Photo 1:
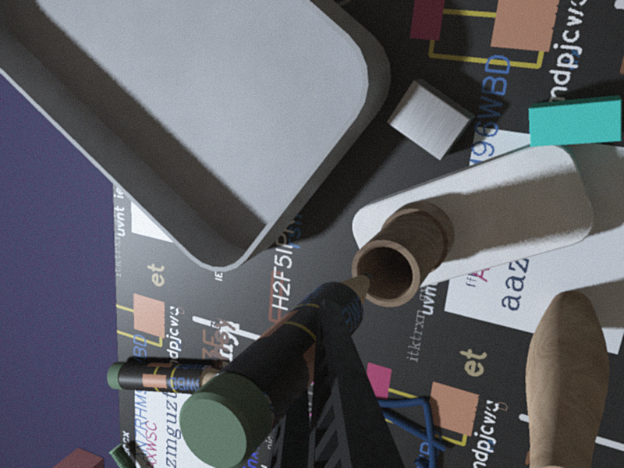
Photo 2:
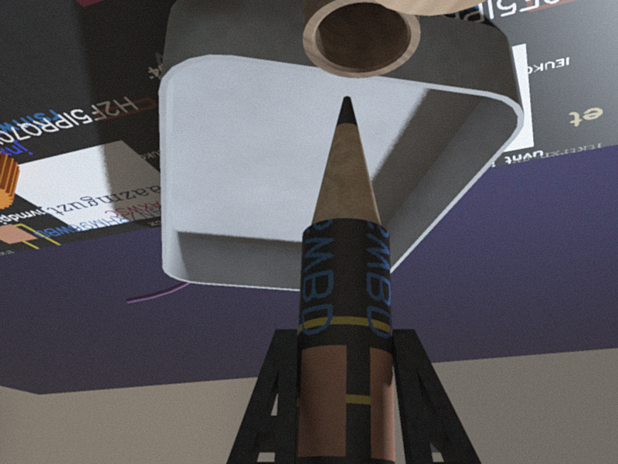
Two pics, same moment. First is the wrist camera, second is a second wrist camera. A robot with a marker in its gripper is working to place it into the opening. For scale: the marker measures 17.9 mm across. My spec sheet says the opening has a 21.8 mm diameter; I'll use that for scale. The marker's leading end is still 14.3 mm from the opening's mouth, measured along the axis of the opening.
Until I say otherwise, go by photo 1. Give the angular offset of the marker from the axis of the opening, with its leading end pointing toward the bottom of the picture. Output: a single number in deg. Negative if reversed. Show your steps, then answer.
Leading end at (370, 274)
50 mm back along its center line: (318, 326)
If it were straight, that would be at (316, 331)
The difference has a component of 4.9 px toward the top of the picture
At about 3.09 px/mm, that's 4.9 / 3.09 = 1.6 mm
Its rear end leans asin(1.6 / 50) = 2° that way, so its leading end points toward the bottom of the picture
So: 2
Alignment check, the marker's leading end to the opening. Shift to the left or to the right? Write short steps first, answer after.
Leading end at (370, 274), opening at (385, 273)
Gap along the axis ≈ 14.3 mm
Pushed straight in, it lands at (381, 262)
Its miss has a component of 3.6 px to the left
Scale that way ≈ 2.51 px/mm
Offset = 3.6 / 2.51 = 1.4 mm
So: right
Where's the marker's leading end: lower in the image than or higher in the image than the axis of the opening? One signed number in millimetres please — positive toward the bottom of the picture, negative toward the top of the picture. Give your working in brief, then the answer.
Leading end at (370, 274), opening at (385, 273)
Gap along the axis ≈ 14.3 mm
Pushed straight in, it lands at (381, 262)
Its miss has a component of 11.1 px toward the top of the picture
Scale that way ≈ 2.42 px/mm
Offset = 11.1 / 2.42 = 4.6 mm
So: -4.6
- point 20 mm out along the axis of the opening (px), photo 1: (368, 292)
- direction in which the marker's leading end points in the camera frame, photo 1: [0.39, -0.25, 0.89]
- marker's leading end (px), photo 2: (347, 98)
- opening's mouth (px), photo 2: (361, 40)
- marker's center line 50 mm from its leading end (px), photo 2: (345, 306)
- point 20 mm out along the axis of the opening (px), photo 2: (364, 109)
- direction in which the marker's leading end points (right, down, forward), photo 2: [0.03, -0.91, 0.42]
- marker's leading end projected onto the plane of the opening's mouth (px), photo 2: (345, 49)
